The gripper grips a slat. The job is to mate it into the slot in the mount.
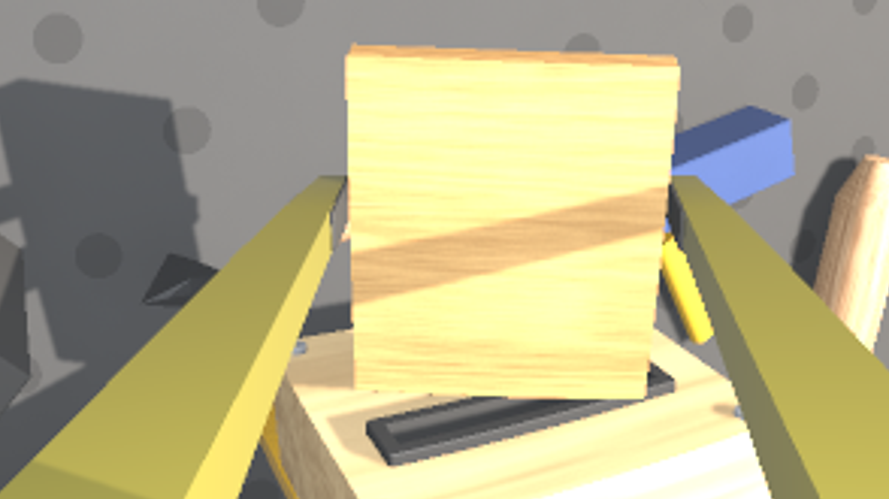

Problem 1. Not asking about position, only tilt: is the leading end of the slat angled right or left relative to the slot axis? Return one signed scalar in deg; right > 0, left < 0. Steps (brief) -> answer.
Leading end at (500, 387)
50 mm back along its center line: (509, 155)
If it were straight, that would be at (499, 145)
The difference has a component of 10.6 px right
At about 5.66 px/mm, that's 10.6 / 5.66 = 1.9 mm
Its tail end leans asin(1.9 / 50) = 2° that way, so its leading end points left
Answer: -2
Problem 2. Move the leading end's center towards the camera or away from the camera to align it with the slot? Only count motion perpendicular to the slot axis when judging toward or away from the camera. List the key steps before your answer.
Leading end at (500, 387), slot at (526, 402)
Gap along the axis ≈ 4.9 mm
Pushed straight in, it lands at (500, 409)
Its miss has a component of 7.0 px towards the camera
Scale that way ≈ 2.57 px/mm
Offset = 7.0 / 2.57 = 2.7 mm
Answer: Away
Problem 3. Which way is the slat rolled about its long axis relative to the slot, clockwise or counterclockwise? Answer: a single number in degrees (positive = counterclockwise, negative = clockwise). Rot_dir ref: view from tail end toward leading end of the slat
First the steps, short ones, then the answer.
Across its leading end, its midline runs from (357, 380) to (642, 390)
Matched to the slot, that would run from (364, 419) to (622, 355)
So it's rolled about 26° clockwise
Answer: -26
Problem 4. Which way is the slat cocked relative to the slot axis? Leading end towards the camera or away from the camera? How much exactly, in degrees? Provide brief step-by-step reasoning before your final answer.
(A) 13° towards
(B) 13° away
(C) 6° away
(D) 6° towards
If it were straight, the slat would be seen about 60° from end-on
It's seen about 54° from end-on
Its tail end leans 60 - 54 = 6° towards the camera, so its leading end points away from the camera
Answer: C
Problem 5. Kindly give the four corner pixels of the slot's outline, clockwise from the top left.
(385, 424), (637, 362), (657, 377), (399, 443)
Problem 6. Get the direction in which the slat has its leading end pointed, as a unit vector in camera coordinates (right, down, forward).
[-0.04, 0.96, 0.28]
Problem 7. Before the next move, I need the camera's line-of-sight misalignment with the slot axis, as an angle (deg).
59
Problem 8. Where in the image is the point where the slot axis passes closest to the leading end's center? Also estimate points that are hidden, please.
(526, 381)
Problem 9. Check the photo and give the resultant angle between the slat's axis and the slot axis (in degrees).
6
